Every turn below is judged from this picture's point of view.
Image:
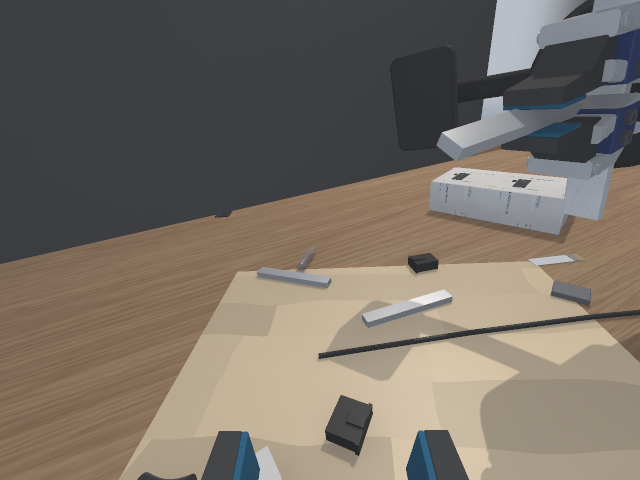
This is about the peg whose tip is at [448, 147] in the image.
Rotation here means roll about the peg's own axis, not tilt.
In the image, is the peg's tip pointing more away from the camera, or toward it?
Toward

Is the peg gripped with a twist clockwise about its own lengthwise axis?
Yes
